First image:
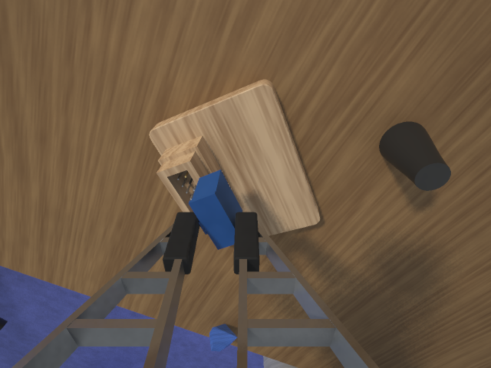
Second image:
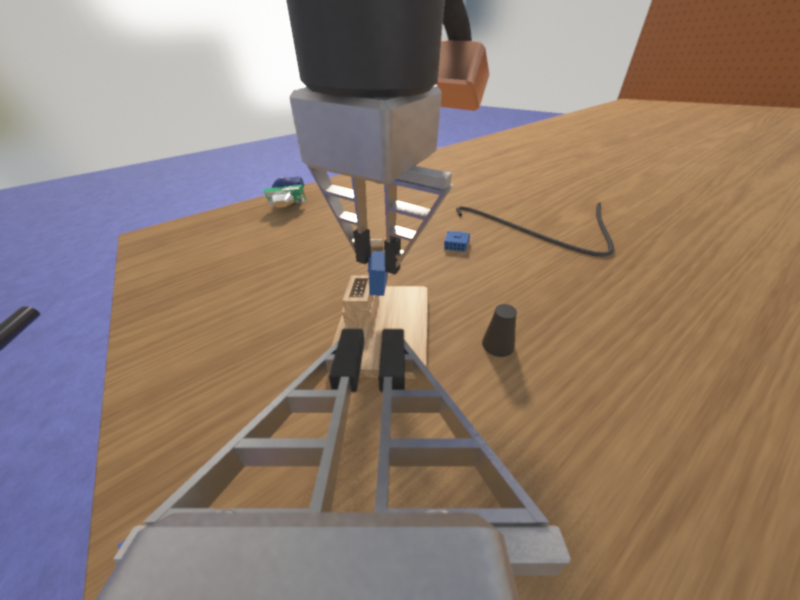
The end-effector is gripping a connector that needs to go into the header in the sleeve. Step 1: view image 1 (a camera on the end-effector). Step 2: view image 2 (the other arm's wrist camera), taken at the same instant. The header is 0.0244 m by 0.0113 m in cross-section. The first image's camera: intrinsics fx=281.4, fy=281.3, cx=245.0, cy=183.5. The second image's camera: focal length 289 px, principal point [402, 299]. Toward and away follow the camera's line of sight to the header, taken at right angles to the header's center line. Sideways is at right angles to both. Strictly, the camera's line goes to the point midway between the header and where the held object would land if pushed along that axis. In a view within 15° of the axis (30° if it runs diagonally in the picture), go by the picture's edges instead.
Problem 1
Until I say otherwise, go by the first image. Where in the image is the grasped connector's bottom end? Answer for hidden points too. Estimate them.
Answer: [221, 194]
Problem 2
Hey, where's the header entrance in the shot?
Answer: [189, 193]
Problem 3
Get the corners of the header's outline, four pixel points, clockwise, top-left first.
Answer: [166, 177], [187, 169], [210, 208], [191, 214]
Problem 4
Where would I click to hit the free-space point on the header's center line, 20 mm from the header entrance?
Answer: [177, 220]
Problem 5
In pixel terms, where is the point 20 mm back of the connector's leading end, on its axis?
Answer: [217, 219]
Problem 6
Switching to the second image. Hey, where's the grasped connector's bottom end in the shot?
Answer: [378, 286]
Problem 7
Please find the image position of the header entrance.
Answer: [358, 287]
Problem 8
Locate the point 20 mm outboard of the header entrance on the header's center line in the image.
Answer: [354, 265]
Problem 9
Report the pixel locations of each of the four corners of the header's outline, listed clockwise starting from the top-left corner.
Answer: [354, 278], [368, 277], [363, 297], [348, 297]
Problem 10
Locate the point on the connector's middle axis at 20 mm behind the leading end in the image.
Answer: [378, 263]
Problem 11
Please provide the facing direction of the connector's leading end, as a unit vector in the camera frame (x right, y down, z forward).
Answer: [-0.04, 0.78, 0.62]
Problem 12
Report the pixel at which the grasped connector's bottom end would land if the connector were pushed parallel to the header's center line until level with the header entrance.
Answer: [379, 290]
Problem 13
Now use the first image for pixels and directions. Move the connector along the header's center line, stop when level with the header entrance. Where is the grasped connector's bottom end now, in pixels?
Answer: [222, 189]
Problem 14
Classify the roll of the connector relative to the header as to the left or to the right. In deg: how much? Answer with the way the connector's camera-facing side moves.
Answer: left, 0.7°
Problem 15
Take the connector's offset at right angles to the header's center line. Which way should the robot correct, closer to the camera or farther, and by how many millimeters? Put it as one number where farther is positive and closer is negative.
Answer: +8.9 mm
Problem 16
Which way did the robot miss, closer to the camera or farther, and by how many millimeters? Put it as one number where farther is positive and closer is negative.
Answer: -8.9 mm
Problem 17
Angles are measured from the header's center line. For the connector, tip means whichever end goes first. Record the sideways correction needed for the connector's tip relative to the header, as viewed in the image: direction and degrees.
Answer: Right, 2.2°
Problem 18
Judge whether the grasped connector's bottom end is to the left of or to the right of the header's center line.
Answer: right
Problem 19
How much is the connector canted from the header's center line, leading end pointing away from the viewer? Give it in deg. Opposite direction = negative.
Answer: 5.6
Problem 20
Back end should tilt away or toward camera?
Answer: away
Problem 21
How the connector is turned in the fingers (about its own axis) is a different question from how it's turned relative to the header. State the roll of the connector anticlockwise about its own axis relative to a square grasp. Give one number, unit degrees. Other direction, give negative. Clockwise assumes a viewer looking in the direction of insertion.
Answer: 23.7
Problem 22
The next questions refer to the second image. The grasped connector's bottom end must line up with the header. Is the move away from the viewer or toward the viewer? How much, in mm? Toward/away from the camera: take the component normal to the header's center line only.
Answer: away, 7.9 mm
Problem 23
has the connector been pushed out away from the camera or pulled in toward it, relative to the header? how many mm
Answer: pulled in toward the camera, 7.9 mm
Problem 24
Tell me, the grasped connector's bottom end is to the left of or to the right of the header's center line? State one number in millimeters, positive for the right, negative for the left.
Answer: 15.1
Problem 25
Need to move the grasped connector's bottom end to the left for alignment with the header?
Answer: yes
